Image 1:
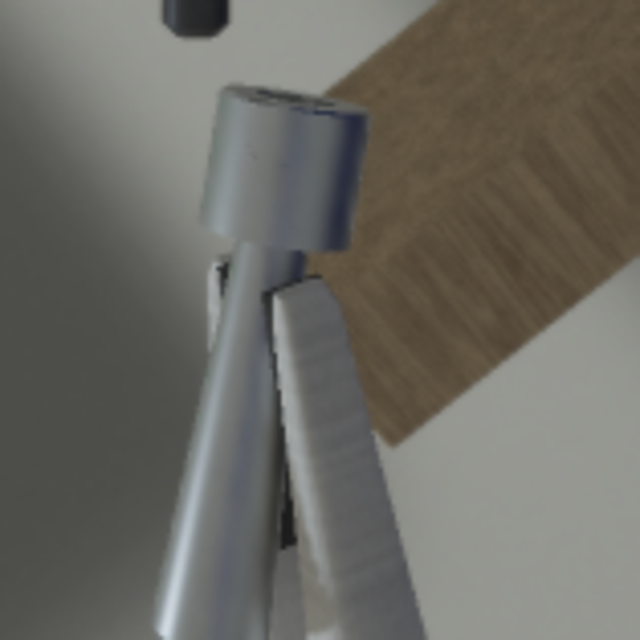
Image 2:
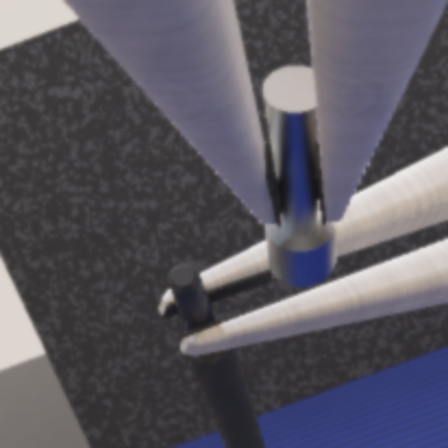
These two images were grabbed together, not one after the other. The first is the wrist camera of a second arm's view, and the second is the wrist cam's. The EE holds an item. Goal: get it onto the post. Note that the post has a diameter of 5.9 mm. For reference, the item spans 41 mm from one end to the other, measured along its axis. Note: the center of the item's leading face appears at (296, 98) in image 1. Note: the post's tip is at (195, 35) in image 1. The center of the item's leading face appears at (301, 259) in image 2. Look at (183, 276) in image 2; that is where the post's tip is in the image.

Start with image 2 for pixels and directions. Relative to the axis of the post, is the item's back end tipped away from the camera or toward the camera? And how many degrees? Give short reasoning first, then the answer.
If it were straight, the item would be seen about 26° from end-on
It's seen about 36° from end-on
Its back end leans 36 - 26 = 10° away from the camera, so its leading end points toward the camera
=> away, 10°

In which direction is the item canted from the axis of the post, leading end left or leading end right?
left
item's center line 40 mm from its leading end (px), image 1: (211, 617)
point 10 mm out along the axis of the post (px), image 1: (194, 149)
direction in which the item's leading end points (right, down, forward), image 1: [0.16, -0.99, -0.03]
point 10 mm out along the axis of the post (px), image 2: (173, 250)
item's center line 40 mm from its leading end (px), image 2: (295, 93)
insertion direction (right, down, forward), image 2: [0.03, 0.42, 0.91]
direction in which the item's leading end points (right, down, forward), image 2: [0.00, 0.58, 0.82]
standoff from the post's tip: 1.2 mm
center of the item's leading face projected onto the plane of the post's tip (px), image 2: (302, 262)
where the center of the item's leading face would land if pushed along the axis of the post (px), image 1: (296, 83)

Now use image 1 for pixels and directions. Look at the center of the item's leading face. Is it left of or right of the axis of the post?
right

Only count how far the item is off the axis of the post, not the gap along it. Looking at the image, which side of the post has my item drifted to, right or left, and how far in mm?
Right, 8.2 mm
